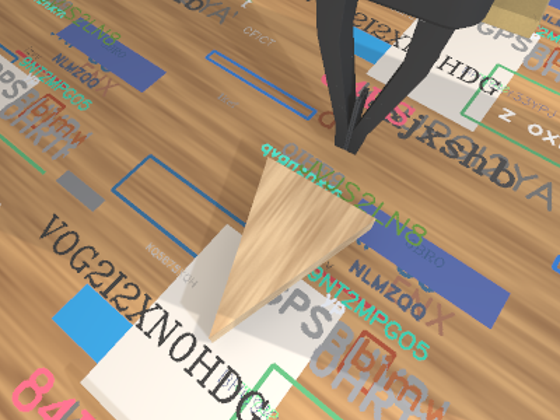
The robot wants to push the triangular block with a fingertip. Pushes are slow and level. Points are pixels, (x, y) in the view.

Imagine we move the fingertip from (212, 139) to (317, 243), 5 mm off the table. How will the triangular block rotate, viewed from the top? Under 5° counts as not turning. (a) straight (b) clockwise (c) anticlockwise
b
